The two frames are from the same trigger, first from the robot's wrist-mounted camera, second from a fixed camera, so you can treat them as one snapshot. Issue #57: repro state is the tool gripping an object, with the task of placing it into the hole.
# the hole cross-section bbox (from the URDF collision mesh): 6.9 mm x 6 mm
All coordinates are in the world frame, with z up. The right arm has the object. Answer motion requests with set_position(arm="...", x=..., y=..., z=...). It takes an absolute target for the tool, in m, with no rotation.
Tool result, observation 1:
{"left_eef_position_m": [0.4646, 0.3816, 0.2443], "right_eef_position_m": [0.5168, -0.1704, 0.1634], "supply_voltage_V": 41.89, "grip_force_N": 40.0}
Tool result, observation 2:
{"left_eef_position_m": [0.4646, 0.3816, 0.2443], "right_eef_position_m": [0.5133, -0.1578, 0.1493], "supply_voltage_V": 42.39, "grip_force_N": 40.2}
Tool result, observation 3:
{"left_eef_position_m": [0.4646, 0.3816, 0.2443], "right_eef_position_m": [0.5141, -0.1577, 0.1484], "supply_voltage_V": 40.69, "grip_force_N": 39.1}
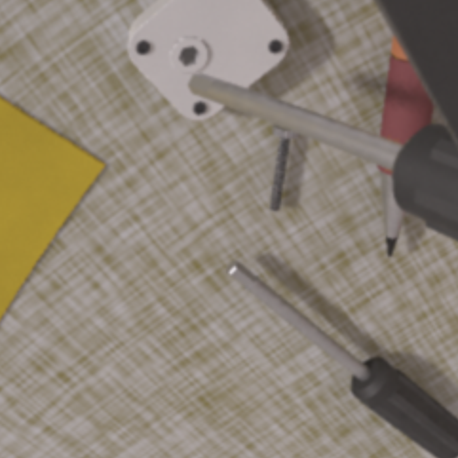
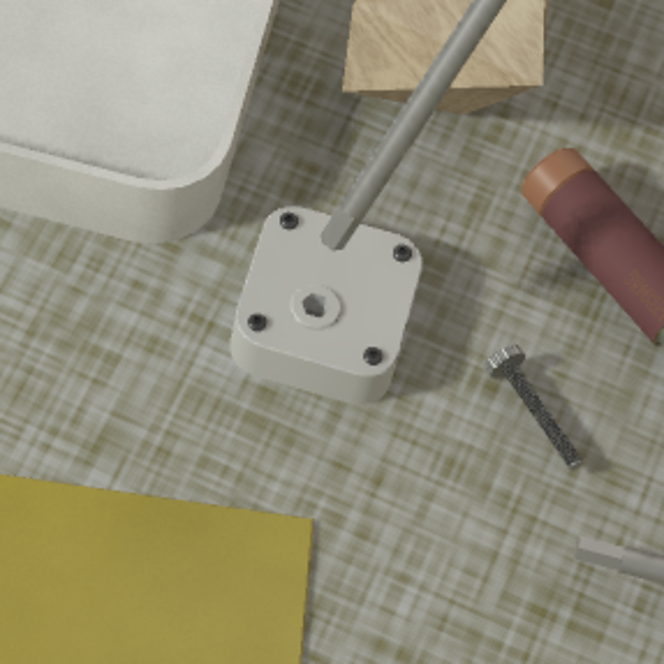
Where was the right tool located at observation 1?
[0.5168, -0.1704, 0.1634]
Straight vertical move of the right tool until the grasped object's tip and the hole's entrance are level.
set_position(arm="right", x=0.5141, y=-0.1577, z=0.1234)
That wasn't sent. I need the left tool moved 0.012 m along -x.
set_position(arm="left", x=0.4526, y=0.3816, z=0.2443)
